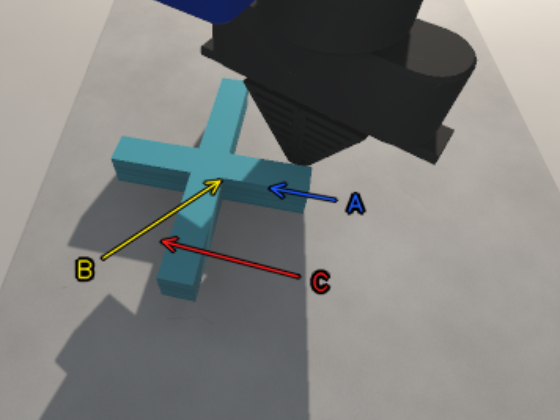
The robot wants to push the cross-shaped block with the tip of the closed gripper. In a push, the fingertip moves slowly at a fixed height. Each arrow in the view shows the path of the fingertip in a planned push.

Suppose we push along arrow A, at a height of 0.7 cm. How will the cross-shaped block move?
It slides along with almost no turn.

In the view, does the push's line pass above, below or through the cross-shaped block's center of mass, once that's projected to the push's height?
Through it

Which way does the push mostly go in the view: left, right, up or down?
left

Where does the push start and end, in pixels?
From (335, 200) to (271, 188)
